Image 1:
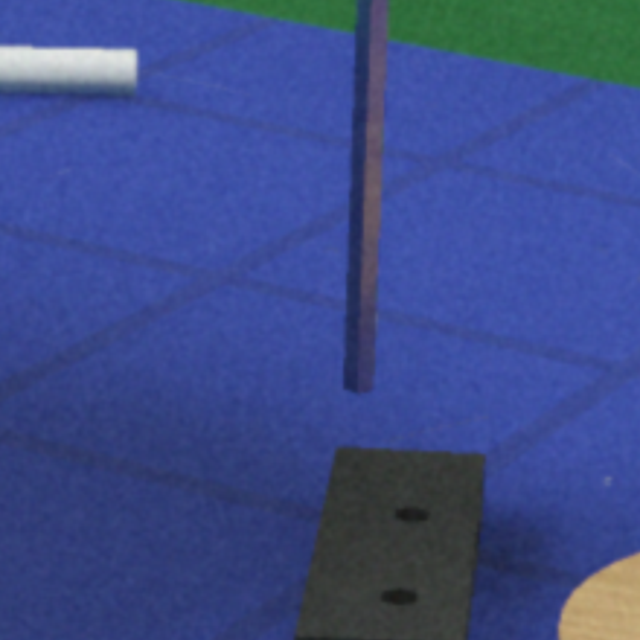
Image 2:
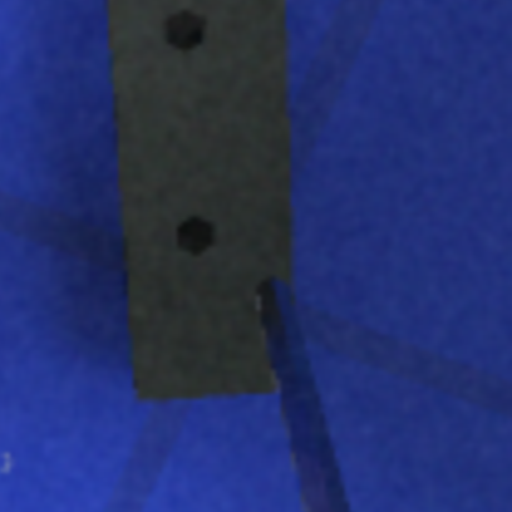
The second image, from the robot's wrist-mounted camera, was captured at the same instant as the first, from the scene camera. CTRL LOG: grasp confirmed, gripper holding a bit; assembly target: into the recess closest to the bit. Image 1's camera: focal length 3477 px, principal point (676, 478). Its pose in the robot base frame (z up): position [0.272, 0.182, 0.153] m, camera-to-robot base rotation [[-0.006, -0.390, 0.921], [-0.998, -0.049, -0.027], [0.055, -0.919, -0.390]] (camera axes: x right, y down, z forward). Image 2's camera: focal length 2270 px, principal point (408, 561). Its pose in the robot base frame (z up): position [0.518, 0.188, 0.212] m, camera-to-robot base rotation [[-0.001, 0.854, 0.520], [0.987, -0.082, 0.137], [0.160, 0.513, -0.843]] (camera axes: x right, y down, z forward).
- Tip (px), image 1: (358, 387)
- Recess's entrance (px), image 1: (412, 514)
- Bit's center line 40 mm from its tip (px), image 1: (372, 20)
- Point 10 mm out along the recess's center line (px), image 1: (414, 426)
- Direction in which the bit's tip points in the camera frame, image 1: [-0.07, 0.89, 0.45]
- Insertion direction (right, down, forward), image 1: [-0.06, 0.92, 0.39]
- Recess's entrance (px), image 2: (195, 235)
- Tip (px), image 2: (272, 293)
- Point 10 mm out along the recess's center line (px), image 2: (204, 277)
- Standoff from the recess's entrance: 13.9 mm
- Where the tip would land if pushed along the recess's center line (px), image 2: (256, 234)
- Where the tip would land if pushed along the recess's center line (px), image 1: (355, 510)
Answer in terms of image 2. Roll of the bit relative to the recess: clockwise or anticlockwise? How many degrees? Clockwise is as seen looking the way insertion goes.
Unclear from this view: probably between 22.0° clockwise and 12.0° anticlockwise. A closer look or another angle would help.
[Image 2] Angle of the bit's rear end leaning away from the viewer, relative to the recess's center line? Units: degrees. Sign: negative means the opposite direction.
-4.2
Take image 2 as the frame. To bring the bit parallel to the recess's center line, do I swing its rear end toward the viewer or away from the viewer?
Away
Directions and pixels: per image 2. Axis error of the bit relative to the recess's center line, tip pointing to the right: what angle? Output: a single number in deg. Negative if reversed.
0.4
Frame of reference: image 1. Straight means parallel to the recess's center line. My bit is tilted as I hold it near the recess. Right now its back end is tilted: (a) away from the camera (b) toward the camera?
b
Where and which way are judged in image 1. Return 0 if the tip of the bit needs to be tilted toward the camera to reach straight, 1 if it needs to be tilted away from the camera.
0
